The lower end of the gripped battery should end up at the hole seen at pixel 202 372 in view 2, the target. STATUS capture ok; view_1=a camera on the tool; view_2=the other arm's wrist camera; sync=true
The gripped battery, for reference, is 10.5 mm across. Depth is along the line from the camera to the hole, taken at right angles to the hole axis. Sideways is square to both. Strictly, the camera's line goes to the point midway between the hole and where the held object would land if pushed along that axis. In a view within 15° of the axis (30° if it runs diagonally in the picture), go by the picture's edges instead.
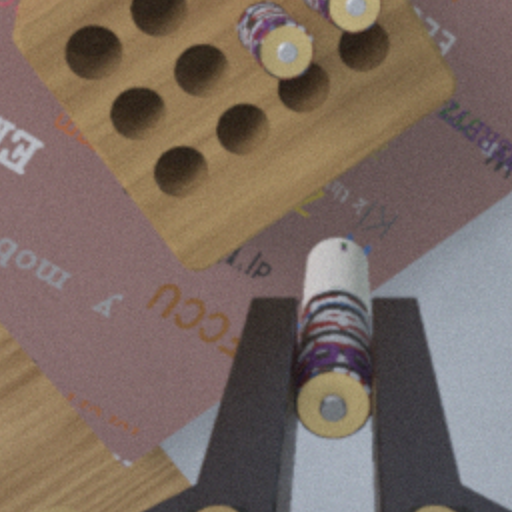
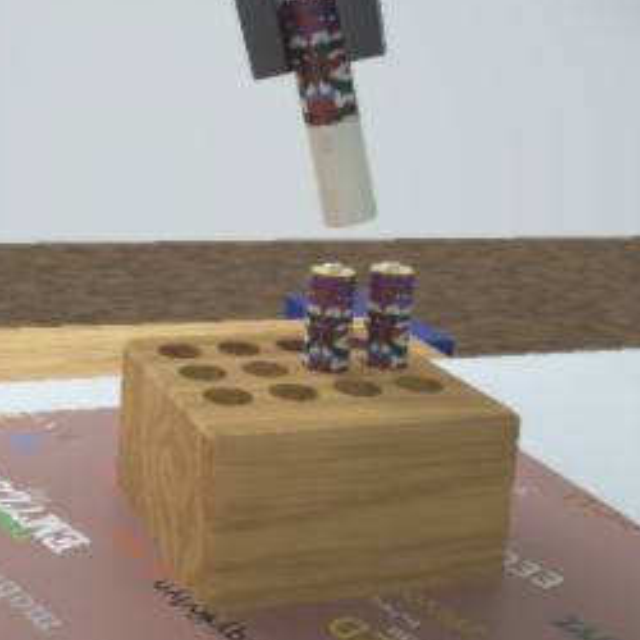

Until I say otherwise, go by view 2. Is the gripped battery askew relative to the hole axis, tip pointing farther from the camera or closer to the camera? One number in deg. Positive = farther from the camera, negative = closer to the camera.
-1

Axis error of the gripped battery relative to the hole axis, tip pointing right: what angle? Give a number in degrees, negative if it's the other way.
15

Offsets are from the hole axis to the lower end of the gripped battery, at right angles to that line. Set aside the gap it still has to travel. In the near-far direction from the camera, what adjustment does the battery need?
Move it farther from the camera.

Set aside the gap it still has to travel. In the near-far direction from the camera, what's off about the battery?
It's too near the camera.

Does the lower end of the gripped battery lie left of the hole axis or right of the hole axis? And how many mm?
27.8 mm right
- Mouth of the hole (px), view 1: [138, 113]
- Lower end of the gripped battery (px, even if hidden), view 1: [337, 265]
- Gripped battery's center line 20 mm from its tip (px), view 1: [335, 320]
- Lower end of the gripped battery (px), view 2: [350, 221]
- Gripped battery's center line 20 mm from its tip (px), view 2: [331, 119]
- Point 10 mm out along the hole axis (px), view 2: [205, 328]
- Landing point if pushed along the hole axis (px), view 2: [334, 420]
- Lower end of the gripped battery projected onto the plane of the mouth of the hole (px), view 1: [290, 188]

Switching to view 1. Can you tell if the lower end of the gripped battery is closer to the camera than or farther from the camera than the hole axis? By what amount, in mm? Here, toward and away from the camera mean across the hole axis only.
28.2 mm farther

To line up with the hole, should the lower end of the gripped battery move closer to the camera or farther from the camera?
Closer

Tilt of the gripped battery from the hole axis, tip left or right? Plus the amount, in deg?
14 degrees right

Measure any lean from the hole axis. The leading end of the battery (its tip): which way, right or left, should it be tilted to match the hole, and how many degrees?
Left, 14°
